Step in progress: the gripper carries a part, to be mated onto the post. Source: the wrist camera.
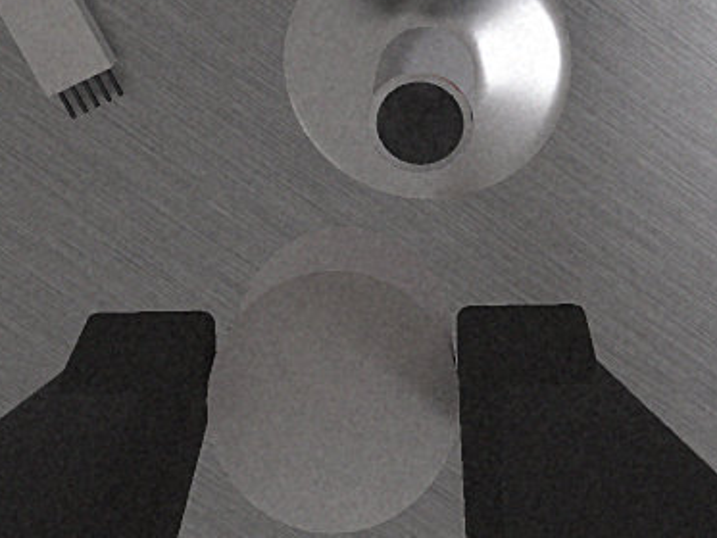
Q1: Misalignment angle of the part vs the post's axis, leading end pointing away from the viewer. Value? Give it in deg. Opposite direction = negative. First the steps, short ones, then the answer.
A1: If it were straight, the part would be seen about 32° from end-on
It's seen about 16° from end-on
Its tail end leans 32 - 16 = 16° toward the viewer, so its leading end points away from the viewer
Answer: +16

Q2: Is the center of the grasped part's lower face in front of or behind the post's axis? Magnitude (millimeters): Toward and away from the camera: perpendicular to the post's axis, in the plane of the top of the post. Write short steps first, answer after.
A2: Leading end at [344, 335], post at [420, 123]
Gap along the axis ≈ 43.2 mm
Pushed straight on, it lands at [381, 136]
Its miss has a component of 18.6 px away from the viewer
Scale that way ≈ 7.77 px/mm
Offset = 18.6 / 7.77 = 2.4 mm
Answer: 2.4 mm behind
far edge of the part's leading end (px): [327, 446]
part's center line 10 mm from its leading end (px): [338, 371]
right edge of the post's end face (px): [473, 131]
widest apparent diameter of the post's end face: 107 px
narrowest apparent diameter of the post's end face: 100 px
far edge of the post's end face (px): [412, 173]
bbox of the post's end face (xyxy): [366, 72, 473, 173]
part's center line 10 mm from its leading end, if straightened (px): [330, 406]
